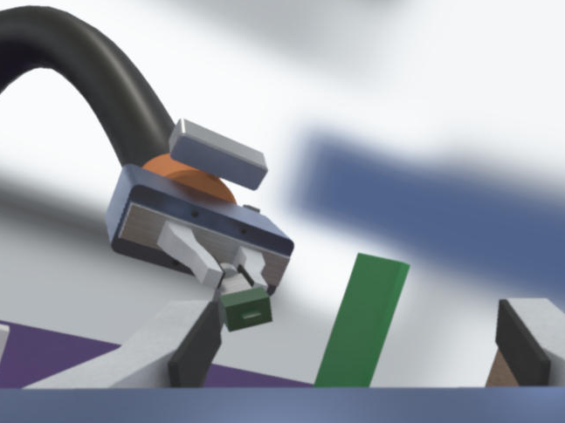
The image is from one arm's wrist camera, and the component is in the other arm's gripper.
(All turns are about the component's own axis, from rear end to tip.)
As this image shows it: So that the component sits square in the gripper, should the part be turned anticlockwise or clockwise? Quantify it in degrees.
30 deg clockwise
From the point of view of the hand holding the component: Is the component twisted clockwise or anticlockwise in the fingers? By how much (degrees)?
30 deg clockwise
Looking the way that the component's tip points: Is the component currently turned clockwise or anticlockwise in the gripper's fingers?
Clockwise
